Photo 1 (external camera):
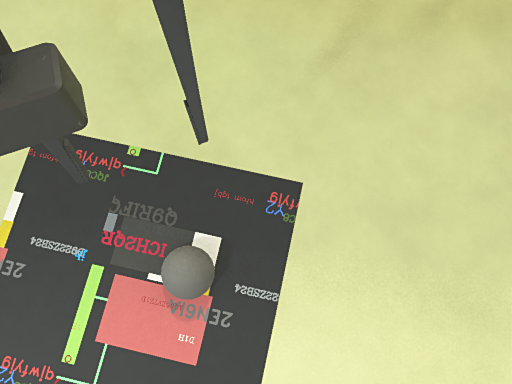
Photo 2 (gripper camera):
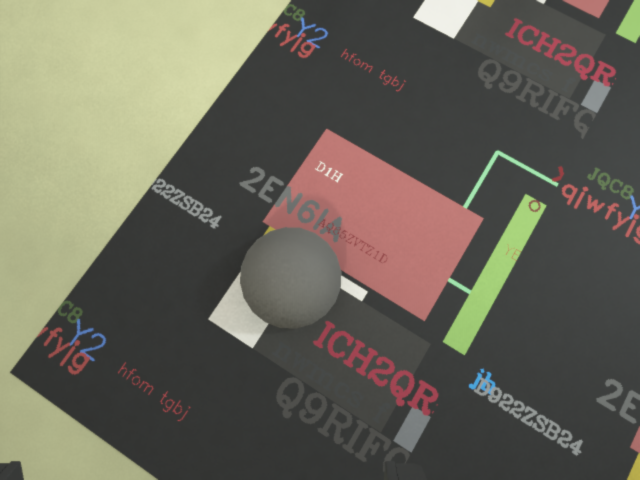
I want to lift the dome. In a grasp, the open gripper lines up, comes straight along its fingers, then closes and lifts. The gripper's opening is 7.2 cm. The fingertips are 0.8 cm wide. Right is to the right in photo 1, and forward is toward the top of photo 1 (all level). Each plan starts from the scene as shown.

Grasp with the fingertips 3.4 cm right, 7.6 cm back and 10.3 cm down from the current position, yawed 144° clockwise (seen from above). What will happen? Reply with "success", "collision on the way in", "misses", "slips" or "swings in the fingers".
misses

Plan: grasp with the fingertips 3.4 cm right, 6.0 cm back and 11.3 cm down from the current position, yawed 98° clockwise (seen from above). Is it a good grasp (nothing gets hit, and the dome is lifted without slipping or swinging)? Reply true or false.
false
